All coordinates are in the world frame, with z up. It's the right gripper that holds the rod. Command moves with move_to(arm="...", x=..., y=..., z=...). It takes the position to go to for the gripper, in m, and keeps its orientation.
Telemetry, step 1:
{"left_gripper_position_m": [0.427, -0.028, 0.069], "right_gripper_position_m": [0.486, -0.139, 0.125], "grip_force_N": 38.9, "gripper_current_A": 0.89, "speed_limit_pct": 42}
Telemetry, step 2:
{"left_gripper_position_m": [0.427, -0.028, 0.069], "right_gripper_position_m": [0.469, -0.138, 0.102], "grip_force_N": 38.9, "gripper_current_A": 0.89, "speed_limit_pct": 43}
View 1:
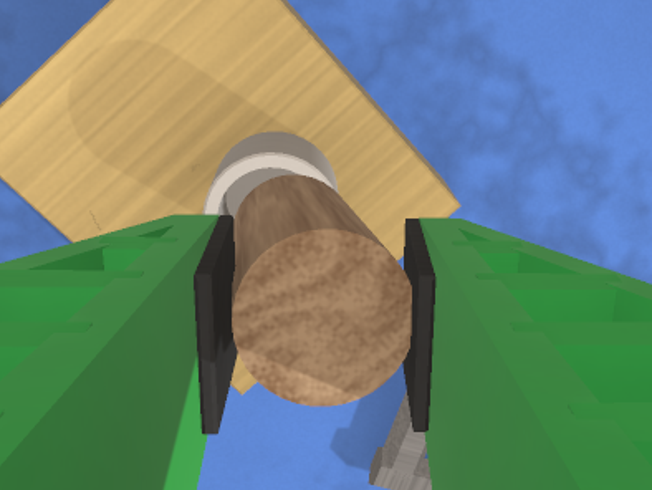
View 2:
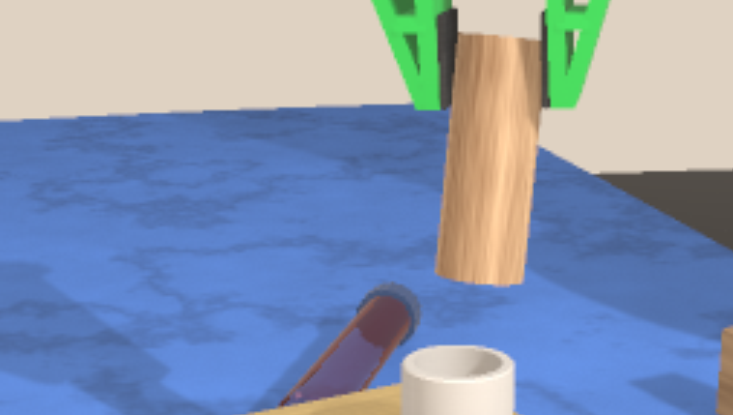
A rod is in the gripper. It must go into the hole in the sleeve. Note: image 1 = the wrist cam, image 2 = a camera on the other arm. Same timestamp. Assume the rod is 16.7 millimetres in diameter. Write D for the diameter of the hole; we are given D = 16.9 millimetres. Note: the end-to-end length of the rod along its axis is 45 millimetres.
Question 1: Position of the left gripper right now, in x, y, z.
[0.427, -0.028, 0.069]

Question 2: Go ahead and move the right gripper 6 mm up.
move_to(arm="right", x=0.469, y=-0.138, z=0.108)
